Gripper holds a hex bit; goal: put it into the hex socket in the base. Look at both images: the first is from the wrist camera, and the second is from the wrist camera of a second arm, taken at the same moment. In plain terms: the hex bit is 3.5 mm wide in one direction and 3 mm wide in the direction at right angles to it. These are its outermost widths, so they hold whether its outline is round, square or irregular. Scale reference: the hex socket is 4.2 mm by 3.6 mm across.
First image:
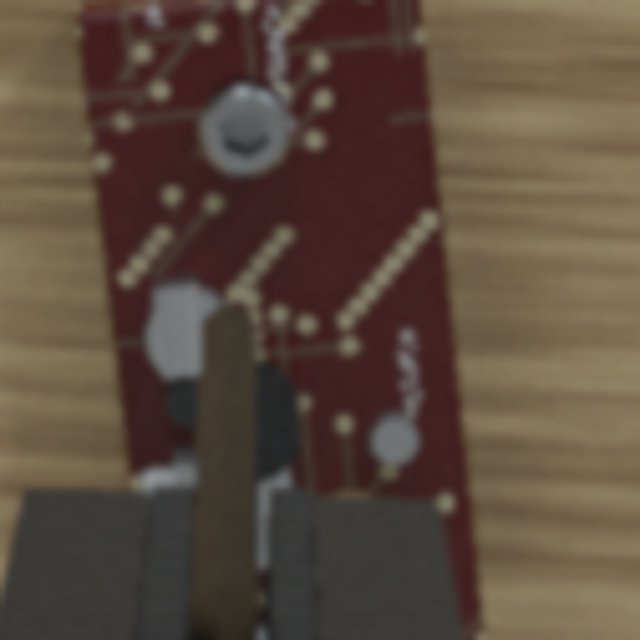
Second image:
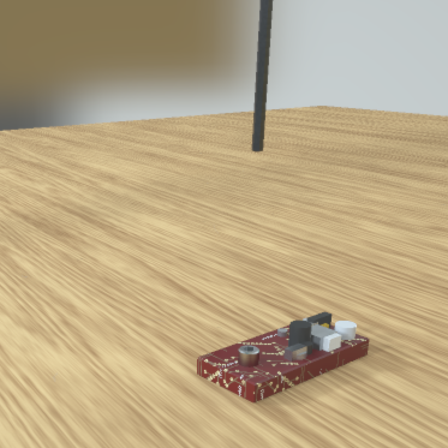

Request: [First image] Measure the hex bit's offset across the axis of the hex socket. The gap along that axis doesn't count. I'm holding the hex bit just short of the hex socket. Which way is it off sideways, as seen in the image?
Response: Left.
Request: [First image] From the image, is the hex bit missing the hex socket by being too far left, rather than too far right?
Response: Yes
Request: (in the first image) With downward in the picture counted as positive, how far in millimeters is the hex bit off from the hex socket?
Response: -2 mm
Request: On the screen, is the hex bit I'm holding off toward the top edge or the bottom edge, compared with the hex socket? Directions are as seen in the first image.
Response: top
